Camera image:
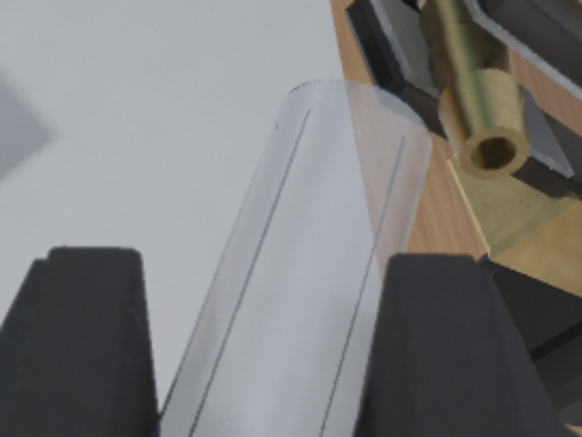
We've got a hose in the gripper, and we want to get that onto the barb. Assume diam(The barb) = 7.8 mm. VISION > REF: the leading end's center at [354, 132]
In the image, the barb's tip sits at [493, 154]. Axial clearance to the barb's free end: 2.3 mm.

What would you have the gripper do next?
Swing the hose's tail end 20.0 degrees right and 6.8 degrees towards the camera, pivoting on its leading end. Move the hose 10.8 mm right and 7.5 mm away from the camera. Then guide it straight on.
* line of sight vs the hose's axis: 52.4 degrees
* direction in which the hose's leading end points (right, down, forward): [0.27, -0.83, 0.49]
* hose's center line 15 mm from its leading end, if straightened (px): [369, 277]
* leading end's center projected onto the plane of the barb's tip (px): [352, 114]
